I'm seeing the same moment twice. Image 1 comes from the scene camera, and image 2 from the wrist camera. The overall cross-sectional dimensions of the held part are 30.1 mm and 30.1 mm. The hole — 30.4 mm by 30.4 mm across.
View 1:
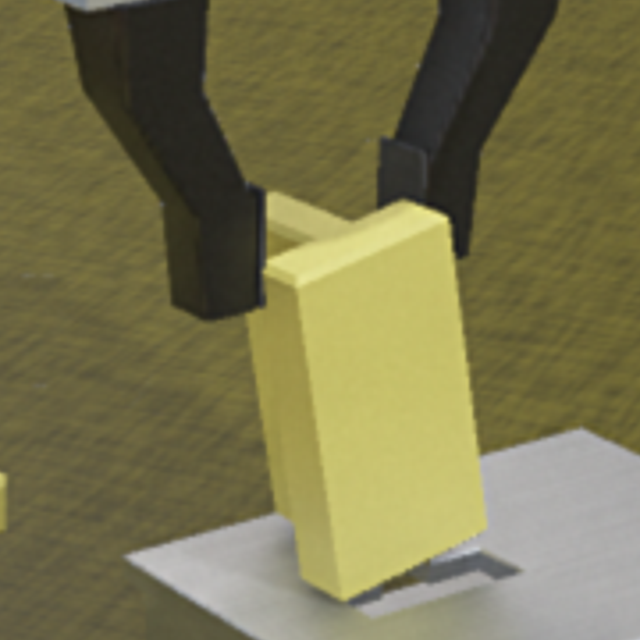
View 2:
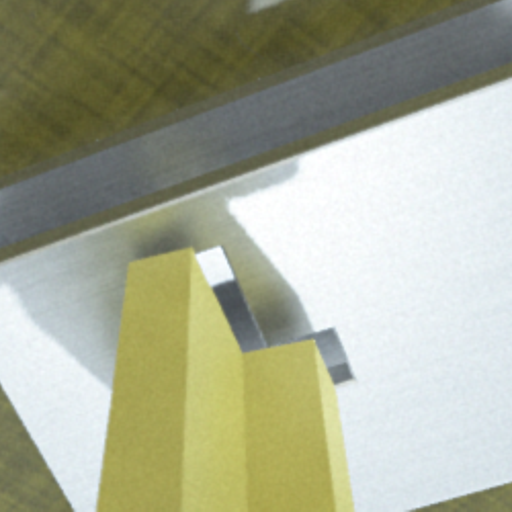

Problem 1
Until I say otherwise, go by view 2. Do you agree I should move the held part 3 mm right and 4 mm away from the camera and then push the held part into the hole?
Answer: Not yet. Tilt the held part's tail end 10° right, pivoting on its tip. Then make that move, and push it straight in.
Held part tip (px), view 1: (356, 539)
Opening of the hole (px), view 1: (388, 559)
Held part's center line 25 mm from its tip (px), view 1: (337, 405)
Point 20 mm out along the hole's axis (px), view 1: (390, 447)
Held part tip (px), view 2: (199, 329)
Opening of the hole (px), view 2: (224, 338)
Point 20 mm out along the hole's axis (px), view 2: (251, 445)
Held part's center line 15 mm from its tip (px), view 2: (197, 412)
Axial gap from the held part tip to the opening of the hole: 2 mm
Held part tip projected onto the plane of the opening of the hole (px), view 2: (197, 318)
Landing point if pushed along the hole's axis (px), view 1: (356, 552)
